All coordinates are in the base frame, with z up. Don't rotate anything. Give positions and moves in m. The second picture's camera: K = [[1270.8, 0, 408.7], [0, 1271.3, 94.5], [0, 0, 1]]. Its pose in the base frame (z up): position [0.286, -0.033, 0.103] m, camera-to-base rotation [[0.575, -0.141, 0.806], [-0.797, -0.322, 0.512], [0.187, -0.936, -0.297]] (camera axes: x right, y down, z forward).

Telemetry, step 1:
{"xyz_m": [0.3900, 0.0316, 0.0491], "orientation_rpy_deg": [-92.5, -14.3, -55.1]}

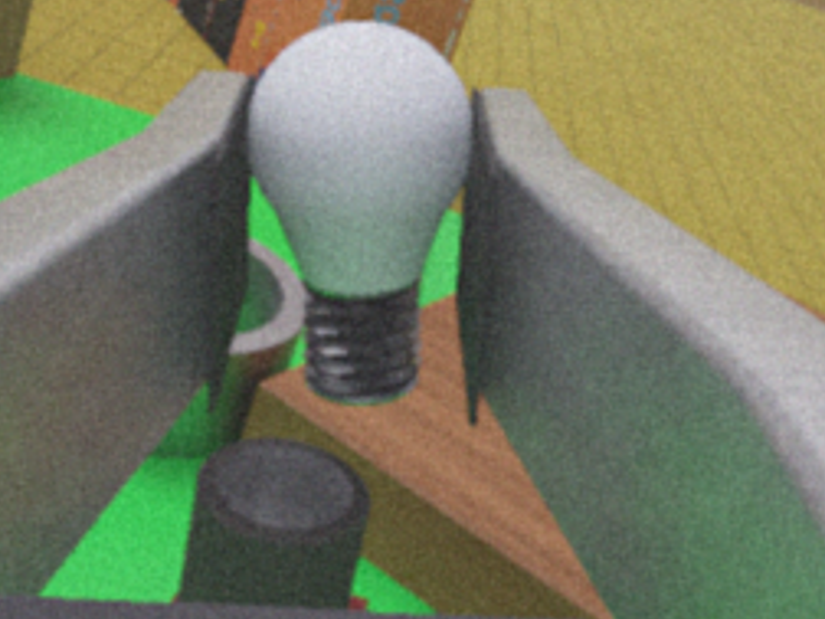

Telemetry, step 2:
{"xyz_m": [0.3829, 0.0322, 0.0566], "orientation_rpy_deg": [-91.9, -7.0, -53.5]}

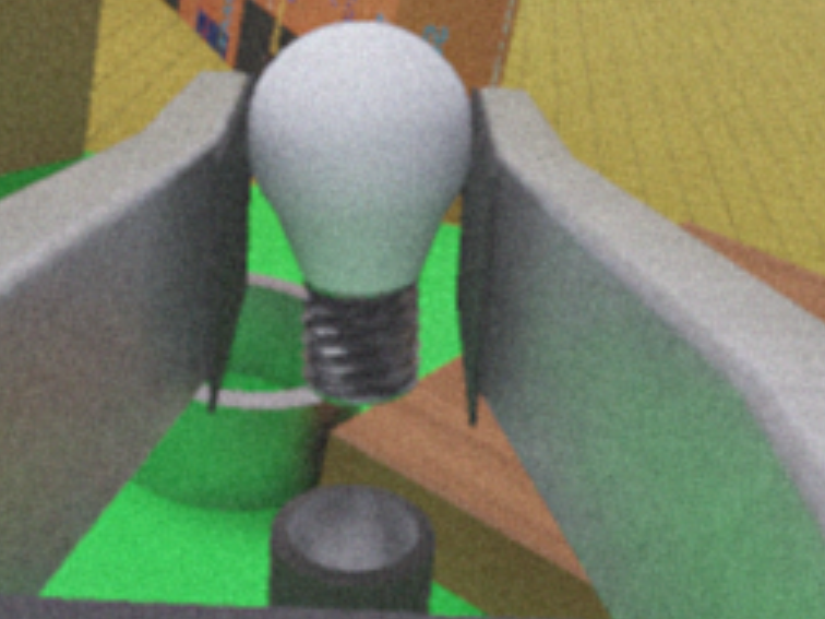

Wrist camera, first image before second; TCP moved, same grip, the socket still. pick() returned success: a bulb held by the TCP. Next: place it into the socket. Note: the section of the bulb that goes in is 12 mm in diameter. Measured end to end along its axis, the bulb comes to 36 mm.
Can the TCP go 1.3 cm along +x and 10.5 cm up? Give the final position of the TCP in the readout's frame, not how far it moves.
[0.3959, 0.0322, 0.1616]
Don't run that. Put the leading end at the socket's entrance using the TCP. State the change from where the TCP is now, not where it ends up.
[-0.0002, -0.0027, -0.0162]
